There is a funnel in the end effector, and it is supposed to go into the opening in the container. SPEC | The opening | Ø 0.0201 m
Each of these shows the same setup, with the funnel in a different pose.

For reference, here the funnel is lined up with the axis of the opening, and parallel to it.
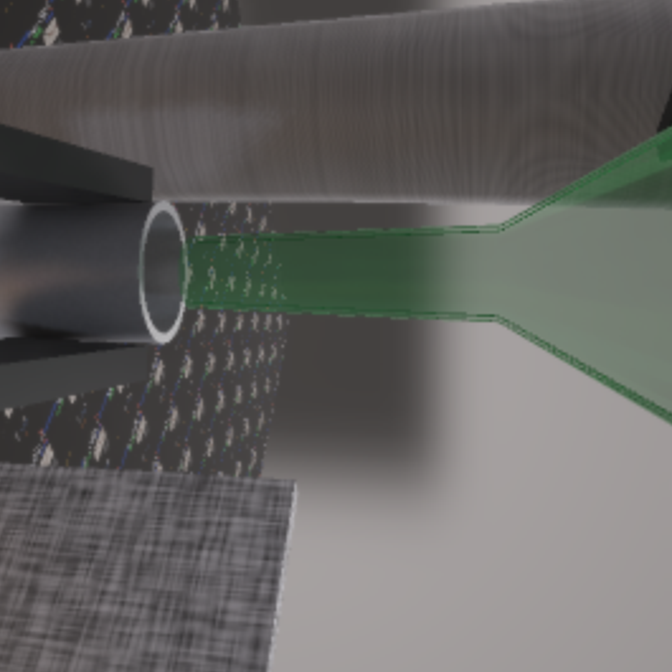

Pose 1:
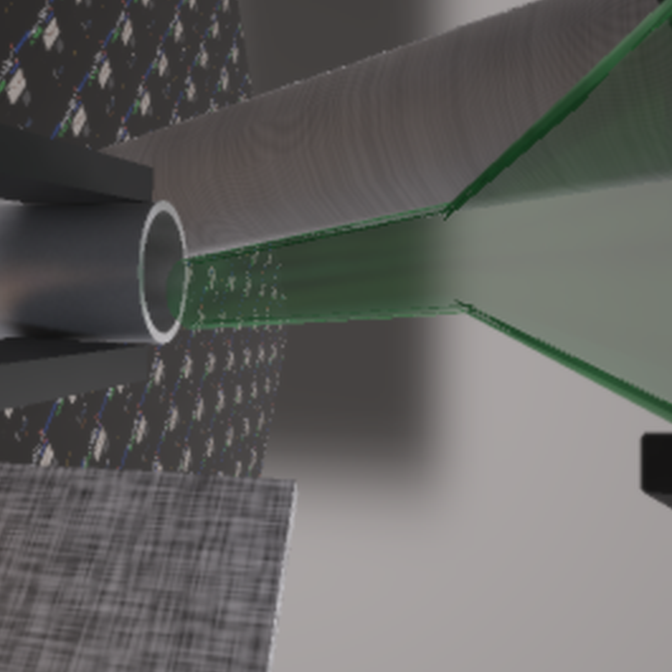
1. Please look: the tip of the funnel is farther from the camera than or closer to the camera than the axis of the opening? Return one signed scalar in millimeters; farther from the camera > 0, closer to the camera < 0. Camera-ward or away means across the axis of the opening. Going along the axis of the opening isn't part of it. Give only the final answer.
0.8
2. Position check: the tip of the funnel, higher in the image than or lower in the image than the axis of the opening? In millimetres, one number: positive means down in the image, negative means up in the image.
3.5
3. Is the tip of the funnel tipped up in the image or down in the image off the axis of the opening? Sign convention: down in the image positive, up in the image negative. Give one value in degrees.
6
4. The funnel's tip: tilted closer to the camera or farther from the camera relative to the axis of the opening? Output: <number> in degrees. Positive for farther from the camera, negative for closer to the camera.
24
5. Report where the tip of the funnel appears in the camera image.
(190, 293)

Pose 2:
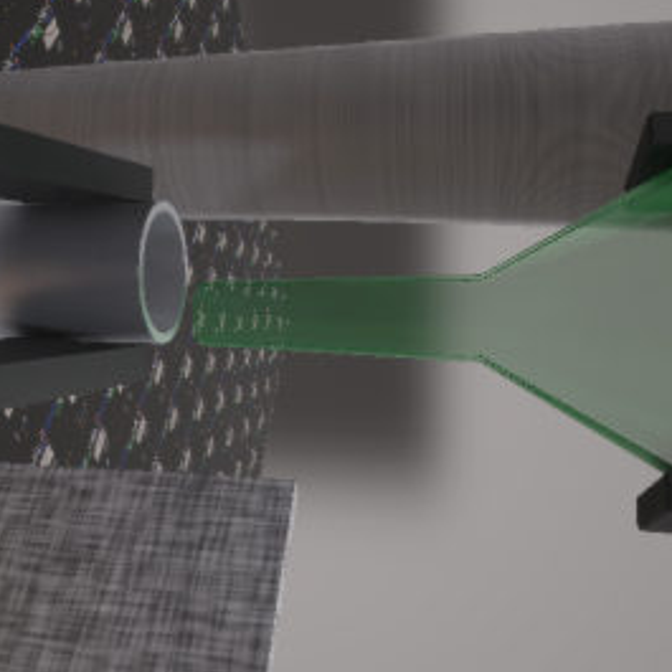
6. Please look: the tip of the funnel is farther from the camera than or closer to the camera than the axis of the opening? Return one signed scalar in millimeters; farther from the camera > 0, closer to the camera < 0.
14.8
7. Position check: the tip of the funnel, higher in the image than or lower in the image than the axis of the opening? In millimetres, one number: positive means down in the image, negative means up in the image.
6.9
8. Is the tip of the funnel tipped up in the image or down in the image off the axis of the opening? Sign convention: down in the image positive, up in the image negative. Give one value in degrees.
0
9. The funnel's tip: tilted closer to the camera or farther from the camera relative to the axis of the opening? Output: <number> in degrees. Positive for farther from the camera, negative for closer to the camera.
0
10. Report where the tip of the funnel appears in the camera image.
(202, 313)

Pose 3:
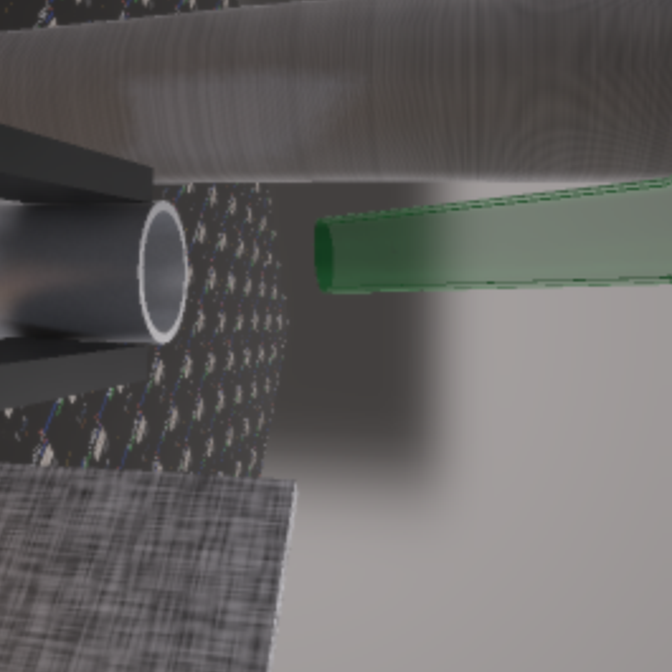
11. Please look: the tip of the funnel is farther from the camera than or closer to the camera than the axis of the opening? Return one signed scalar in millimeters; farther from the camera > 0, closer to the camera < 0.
-1.9
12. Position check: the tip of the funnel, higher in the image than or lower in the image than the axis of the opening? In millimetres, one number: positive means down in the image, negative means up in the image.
-2.6
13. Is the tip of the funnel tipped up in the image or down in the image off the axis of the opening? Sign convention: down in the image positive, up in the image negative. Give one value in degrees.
4
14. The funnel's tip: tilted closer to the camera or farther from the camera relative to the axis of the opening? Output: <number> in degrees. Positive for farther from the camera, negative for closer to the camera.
2
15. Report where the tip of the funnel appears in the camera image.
(322, 255)

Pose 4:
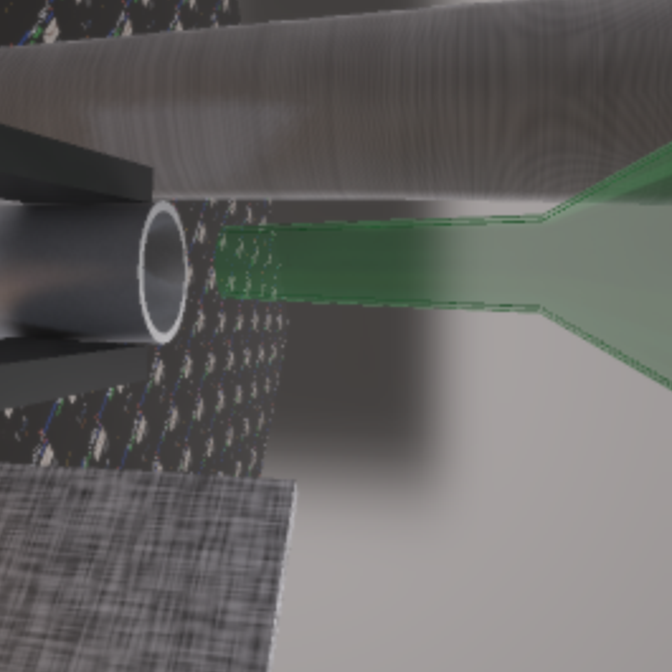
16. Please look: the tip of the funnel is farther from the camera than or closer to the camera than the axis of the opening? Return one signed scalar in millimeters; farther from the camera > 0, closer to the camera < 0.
0.5
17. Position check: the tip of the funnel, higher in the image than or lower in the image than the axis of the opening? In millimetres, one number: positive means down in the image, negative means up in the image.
-1.6
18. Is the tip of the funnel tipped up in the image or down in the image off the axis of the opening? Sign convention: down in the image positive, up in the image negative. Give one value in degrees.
0
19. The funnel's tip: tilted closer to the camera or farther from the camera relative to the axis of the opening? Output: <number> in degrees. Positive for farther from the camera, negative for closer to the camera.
0
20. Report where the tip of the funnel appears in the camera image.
(225, 262)

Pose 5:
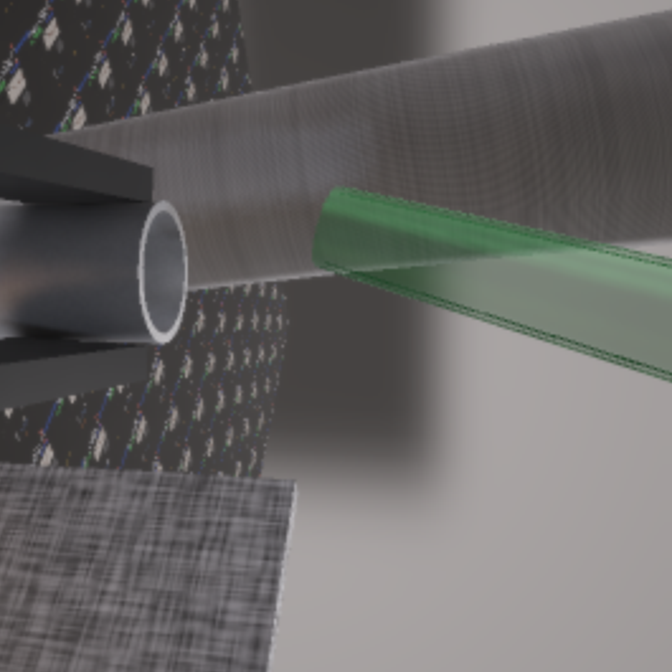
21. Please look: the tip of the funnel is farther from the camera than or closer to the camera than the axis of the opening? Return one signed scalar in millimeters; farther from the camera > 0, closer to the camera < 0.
-14.9
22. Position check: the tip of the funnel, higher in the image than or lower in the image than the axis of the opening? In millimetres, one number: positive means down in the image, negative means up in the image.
-6.7
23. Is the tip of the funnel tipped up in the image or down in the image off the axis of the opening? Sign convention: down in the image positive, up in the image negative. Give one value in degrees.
-15
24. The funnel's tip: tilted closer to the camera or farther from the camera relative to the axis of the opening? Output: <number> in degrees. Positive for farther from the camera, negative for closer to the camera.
7
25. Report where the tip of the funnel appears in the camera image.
(328, 226)

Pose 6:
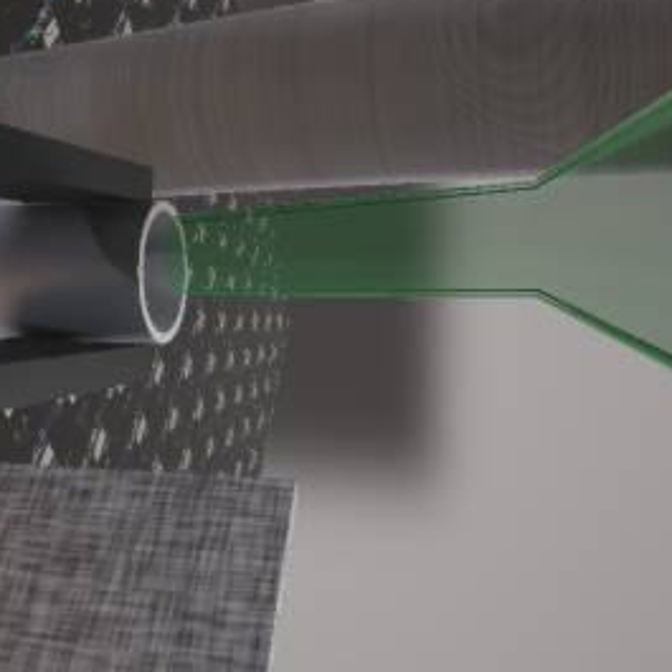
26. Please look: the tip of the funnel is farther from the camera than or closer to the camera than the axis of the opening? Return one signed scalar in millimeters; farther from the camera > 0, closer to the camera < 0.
-16.2
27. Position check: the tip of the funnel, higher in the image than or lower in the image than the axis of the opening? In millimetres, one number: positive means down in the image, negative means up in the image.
-2.5
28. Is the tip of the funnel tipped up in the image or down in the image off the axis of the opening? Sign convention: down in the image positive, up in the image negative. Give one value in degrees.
2
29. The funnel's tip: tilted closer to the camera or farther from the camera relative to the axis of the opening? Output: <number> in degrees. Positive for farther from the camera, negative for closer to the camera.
6
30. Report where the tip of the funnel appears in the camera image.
(181, 255)
